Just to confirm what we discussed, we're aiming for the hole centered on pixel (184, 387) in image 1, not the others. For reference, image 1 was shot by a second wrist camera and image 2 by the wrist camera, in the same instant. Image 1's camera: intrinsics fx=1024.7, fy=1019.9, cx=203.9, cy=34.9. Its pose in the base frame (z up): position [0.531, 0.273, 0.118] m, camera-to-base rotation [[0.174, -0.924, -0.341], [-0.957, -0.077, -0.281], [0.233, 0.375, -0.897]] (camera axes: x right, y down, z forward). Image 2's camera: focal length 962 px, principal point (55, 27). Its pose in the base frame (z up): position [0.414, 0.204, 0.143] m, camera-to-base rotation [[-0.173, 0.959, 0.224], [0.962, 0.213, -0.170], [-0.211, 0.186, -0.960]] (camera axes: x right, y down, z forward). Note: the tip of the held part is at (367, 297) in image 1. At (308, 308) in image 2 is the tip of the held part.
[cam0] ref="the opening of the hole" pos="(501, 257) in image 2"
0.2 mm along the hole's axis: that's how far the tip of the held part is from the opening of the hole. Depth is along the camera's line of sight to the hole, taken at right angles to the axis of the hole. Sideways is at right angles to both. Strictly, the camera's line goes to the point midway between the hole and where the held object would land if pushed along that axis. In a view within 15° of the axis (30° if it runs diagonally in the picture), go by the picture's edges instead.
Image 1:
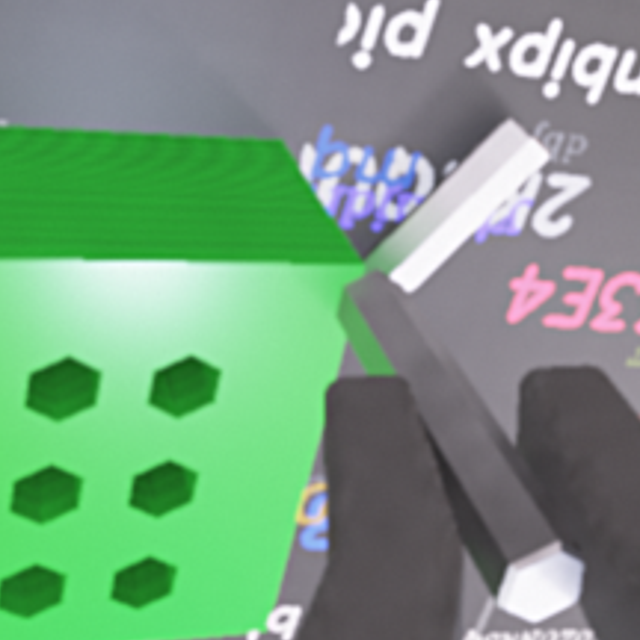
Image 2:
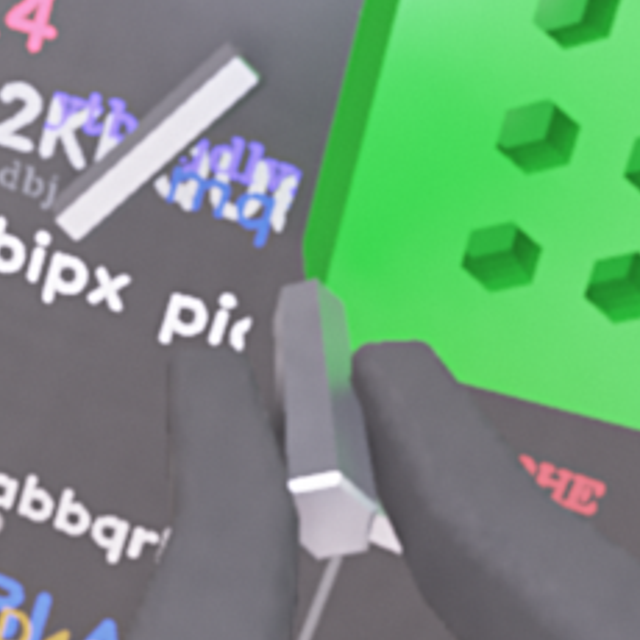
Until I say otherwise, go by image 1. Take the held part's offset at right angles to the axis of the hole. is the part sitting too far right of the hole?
yes
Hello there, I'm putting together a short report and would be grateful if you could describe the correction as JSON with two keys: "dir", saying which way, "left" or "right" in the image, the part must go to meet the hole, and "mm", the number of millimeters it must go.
{"dir": "left", "mm": 23}
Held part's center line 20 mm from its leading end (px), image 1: (446, 424)
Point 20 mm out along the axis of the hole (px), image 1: (230, 532)
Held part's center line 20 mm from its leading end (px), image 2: (316, 400)
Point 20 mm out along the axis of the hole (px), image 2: (550, 344)
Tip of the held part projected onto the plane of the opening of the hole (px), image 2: (308, 308)
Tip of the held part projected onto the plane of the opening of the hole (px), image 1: (367, 296)
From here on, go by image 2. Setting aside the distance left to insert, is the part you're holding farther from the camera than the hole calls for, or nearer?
Farther
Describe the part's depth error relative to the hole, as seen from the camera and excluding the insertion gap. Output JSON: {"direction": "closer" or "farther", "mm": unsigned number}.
{"direction": "farther", "mm": 1}
